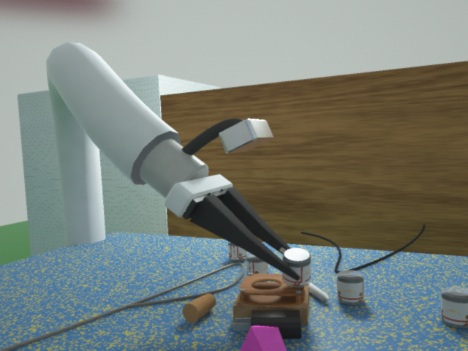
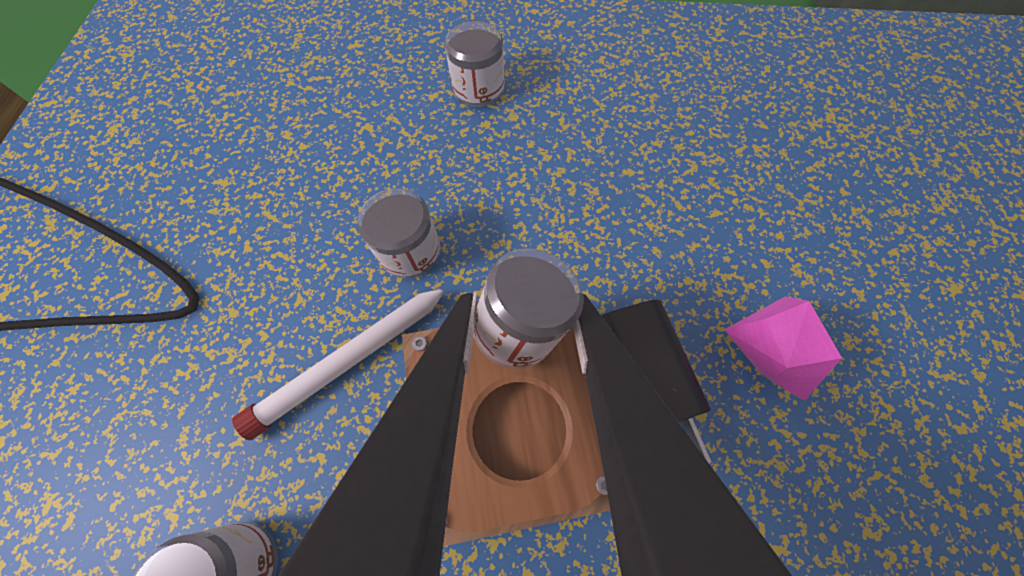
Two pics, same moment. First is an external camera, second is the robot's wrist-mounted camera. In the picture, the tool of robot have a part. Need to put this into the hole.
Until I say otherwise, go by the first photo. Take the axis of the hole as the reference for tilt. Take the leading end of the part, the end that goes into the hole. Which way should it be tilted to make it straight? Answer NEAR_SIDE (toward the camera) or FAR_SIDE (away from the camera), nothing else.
NEAR_SIDE

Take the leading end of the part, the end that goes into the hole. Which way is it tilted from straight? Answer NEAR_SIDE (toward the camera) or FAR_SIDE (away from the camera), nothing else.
FAR_SIDE
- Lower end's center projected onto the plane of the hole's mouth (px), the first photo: (296, 285)
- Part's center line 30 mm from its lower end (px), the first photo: (296, 256)

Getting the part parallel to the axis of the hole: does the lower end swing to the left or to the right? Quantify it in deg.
Right, 2 deg

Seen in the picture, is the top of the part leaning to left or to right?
right

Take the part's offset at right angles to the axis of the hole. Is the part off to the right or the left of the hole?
It's off to the right.

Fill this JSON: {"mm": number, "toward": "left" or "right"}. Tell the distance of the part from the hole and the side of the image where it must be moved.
{"mm": 32.5, "toward": "left"}
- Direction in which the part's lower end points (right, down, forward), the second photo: [-0.23, 0.47, 0.85]
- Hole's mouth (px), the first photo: (266, 283)
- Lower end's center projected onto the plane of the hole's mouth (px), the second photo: (512, 334)
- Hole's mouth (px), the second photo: (519, 428)
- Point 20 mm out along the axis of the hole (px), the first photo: (265, 266)

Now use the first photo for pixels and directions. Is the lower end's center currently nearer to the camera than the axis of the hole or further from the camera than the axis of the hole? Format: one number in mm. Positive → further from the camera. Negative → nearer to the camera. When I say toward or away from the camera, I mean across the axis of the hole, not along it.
-7.2

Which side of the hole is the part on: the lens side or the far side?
the lens side
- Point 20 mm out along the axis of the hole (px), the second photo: (519, 424)
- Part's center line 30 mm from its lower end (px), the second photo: (535, 291)
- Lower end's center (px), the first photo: (296, 281)
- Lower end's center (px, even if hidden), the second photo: (512, 330)

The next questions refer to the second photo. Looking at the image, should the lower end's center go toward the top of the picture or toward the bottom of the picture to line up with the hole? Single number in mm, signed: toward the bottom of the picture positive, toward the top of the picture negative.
33.2

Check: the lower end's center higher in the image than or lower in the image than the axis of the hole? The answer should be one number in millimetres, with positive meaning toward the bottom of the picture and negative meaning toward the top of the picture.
-33.2
